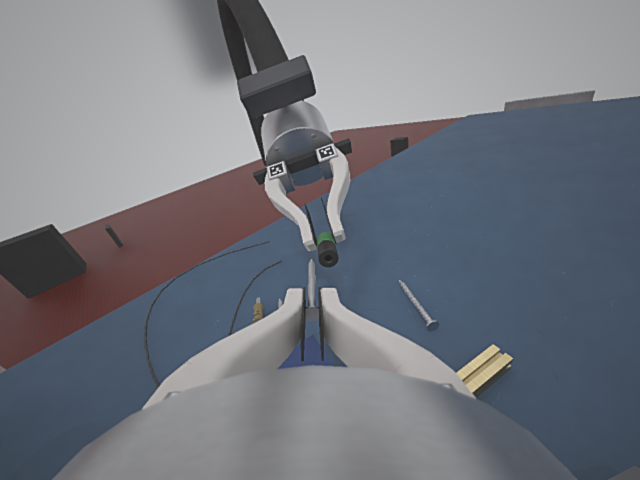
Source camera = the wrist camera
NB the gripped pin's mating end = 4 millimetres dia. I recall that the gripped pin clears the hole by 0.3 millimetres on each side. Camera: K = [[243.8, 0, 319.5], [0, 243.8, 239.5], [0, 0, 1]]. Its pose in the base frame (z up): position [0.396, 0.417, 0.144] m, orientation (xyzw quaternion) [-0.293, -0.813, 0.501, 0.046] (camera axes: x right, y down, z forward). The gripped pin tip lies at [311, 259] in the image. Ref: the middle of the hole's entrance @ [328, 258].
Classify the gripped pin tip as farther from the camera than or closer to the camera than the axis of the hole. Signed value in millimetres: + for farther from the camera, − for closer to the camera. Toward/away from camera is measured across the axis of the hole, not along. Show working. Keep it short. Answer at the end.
Tip at [311, 259], hole at [328, 258]
Gap along the axis ≈ 1.6 mm
Pushed straight in, it lands at [311, 258]
Its miss has a component of 2.0 px closer to the camera
Scale that way ≈ 1.41 px/mm
Offset = 2.0 / 1.41 = 1.4 mm
Final answer: -1.4
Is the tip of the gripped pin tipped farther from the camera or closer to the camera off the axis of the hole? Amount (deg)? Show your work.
If it were straight, the gripped pin would be seen about 25° from end-on
It's seen about 32° from end-on
Its rear end leans 32 - 25 = 7° farther from the camera, so its tip points closer to the camera
Final answer: Closer, 7 deg
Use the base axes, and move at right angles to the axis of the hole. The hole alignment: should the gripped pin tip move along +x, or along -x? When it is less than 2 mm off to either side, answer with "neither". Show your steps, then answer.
Move right ≈ 10.9 mm, along [-0.86, 0.49, -0.15]
Move farther from the camera ≈ 1.4 mm, along [0.21, 0.07, -0.98]
x: 10.9 × -0.86 + 1.4 × 0.21 = -9.1 mm
Final answer: -x
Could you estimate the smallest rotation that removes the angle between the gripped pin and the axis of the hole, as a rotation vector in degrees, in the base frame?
[6, -3, 2]
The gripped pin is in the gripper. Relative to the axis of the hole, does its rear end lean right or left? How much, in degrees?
Left, 1 deg
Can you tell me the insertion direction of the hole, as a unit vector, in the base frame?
[-0.46, -0.87, -0.16]
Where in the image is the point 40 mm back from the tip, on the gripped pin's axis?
[312, 301]
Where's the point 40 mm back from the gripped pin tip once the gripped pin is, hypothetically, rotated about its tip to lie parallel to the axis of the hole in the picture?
[311, 293]
